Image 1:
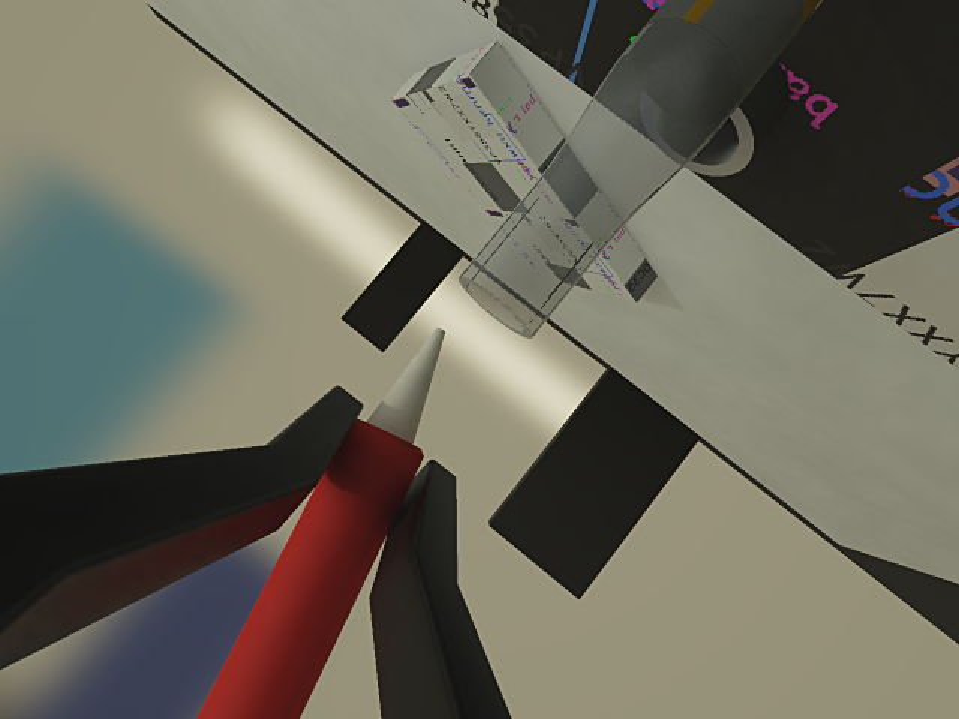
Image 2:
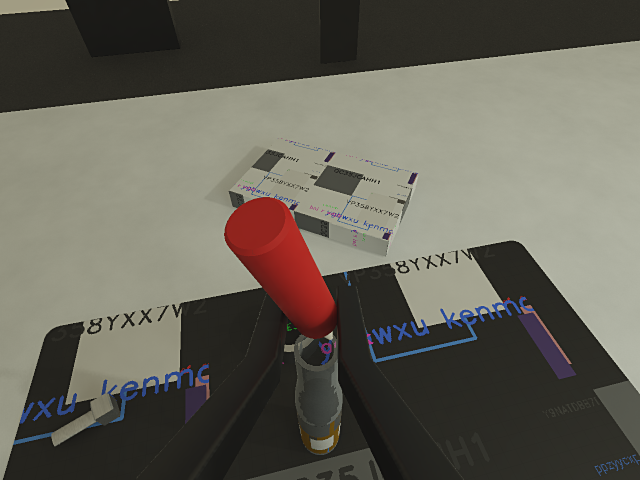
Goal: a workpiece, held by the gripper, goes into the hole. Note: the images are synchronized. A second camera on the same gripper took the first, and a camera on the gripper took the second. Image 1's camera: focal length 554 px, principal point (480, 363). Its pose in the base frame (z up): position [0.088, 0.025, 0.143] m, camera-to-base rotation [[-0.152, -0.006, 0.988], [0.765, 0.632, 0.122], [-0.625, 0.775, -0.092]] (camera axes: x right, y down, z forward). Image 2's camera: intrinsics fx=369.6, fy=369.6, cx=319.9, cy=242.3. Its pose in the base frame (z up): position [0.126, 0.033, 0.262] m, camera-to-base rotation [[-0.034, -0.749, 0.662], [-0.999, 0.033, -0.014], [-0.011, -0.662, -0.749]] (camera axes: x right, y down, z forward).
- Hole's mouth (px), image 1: (495, 308)
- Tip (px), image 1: (440, 329)
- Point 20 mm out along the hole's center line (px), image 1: (428, 389)
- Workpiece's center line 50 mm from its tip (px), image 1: (313, 588)
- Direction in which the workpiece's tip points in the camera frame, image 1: [0.42, -0.88, 0.21]
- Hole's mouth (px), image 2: (316, 349)
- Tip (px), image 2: (330, 337)
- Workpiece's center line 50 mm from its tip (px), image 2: (293, 280)
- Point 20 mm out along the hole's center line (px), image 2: (315, 324)
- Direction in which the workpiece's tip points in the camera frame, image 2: [0.22, 0.52, 0.83]
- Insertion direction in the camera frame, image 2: [0.01, 0.66, 0.75]
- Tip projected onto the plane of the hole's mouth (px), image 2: (330, 349)
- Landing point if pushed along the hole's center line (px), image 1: (473, 289)
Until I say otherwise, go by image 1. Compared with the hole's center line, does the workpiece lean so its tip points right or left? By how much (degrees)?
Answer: Left, 13°
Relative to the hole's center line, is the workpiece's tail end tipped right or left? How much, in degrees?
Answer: Right, 13°
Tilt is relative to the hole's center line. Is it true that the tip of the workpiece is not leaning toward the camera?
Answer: Yes
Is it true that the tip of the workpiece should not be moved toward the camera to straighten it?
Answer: No
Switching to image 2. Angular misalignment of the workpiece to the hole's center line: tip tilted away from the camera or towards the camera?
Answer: Away
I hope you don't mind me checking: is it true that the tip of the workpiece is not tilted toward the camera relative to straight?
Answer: Yes
